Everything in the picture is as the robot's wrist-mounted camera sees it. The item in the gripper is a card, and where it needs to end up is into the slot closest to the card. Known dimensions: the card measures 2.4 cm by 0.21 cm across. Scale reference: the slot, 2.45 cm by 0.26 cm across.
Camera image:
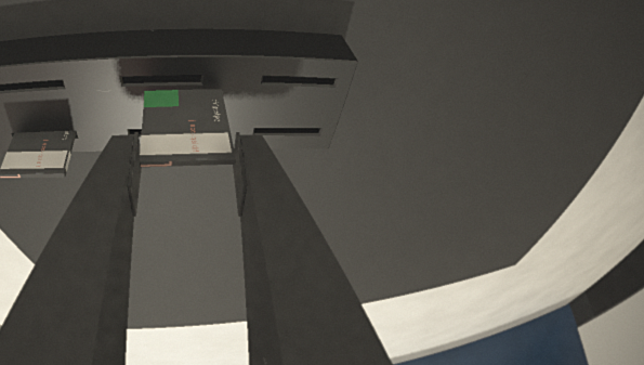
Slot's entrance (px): (161, 80)
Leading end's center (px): (183, 92)
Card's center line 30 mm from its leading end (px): (187, 157)
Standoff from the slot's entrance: 1.7 mm
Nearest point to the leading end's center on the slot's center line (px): (161, 83)
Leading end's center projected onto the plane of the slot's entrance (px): (183, 89)
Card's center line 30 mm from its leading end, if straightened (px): (184, 163)
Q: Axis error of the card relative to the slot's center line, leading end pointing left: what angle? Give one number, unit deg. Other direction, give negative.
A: 1
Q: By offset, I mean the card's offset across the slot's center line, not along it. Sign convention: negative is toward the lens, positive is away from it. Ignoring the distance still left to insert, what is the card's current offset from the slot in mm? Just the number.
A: 3.2
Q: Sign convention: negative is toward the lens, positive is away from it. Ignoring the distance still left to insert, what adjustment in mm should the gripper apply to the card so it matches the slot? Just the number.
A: -3.2
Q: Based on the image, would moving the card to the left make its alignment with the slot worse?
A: No
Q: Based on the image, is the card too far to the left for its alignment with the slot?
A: No
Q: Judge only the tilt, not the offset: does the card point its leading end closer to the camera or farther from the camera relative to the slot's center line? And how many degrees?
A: Farther, 4°
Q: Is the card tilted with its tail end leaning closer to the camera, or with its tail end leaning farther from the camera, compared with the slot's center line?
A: Closer
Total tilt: 4°
